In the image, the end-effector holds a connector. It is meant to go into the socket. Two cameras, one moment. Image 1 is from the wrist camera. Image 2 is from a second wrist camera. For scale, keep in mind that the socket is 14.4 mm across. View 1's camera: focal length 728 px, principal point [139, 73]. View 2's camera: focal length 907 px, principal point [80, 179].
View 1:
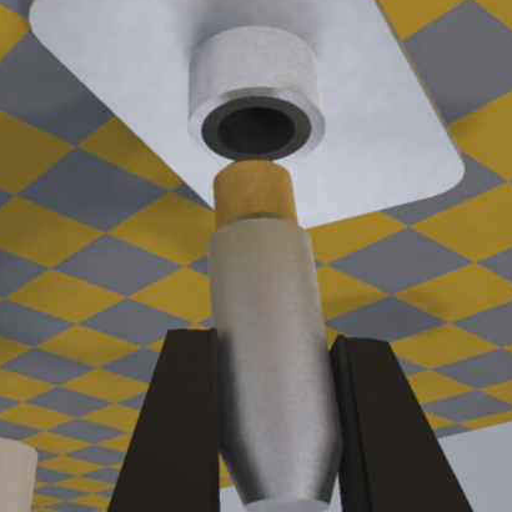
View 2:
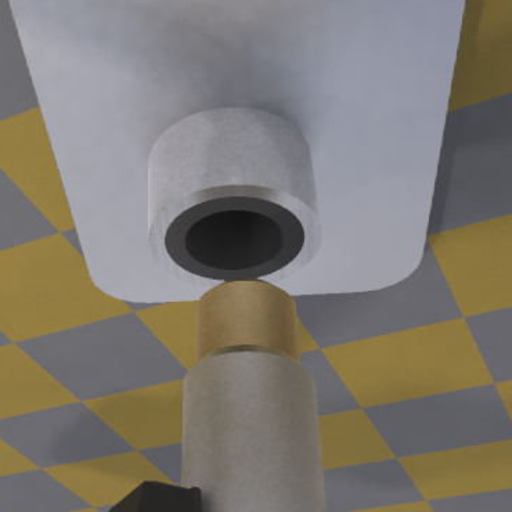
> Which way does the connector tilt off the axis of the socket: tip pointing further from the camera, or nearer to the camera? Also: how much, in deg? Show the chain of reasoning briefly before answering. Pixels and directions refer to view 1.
If it were straight, the connector would be seen about 56° from end-on
It's seen about 57° from end-on
Its rear end leans 57 - 56 = 1° further from the camera, so its tip points nearer to the camera
Final answer: 1° nearer
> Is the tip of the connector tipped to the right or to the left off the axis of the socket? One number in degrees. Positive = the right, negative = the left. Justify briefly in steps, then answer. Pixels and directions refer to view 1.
Tip at [250, 172]
50 mm back along its center line: [285, 493]
If it were straight, that would be at [269, 492]
The difference has a component of 16.0 px to the right
At about 7.77 px/mm, that's 16.0 / 7.77 = 2.1 mm
Its rear end leans asin(2.1 / 50) = 2° that way, so its tip points to the left
Final answer: -2
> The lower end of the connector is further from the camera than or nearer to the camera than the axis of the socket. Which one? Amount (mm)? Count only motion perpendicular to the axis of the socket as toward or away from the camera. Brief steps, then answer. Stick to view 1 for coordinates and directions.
View 1: tip at [250, 172], socket at [255, 131]
View 2: tip at [245, 297], socket at [234, 240]
Let g be the gap along the axis, d the offset away from view 1's camera, and s the offset to the right in view 1
s ≈ -1.3 mm
In view 1 it looks 7.2 mm out along the axis: 0.8 g + 0.61 d = 7.2
In view 2 it looks 8.0 mm out along the axis: 0.8 g - 0.55 d - 0.24 s = 8.0
Solving: g = 9.3 mm, d = -0.4 mm
Final answer: 0.4 mm nearer
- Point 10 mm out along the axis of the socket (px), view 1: [258, 176]
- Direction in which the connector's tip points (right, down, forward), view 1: [0.01, -0.75, 0.66]
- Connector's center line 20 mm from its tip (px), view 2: [250, 429]
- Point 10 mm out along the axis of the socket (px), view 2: [237, 298]
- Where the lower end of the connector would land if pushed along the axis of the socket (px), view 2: [241, 244]
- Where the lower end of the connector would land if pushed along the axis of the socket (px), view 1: [248, 130]
